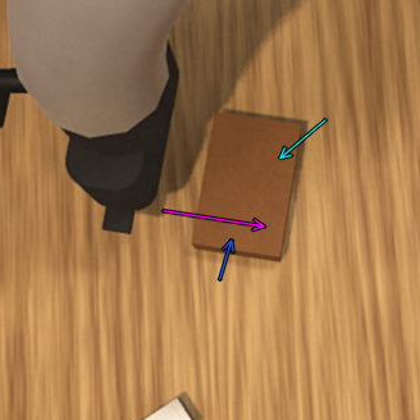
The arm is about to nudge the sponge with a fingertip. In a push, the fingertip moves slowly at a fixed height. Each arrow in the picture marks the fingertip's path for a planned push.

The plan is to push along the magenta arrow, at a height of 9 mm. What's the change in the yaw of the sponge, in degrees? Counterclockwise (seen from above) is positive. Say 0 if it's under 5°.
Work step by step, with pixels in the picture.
The push goes from [163, 210] to [263, 226].
In the picture, it goes mostly right.
The center of mass is at [247, 187].
The push's line passes below the center of mass.
Pushing right, below the center of mass, turns it counterclockwise.
Answer: 38
